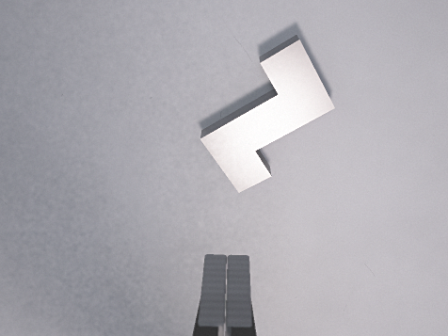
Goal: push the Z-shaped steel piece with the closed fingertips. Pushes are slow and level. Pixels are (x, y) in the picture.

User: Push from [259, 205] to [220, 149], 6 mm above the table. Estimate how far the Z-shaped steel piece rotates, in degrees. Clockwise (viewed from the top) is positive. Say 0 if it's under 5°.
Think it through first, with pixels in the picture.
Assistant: In the picture, it goes mostly up.
The center of mass is at [265, 119].
The push's line passes left of the center of mass.
Pushing up, left of the center of mass, turns it clockwise.
Answer: 28
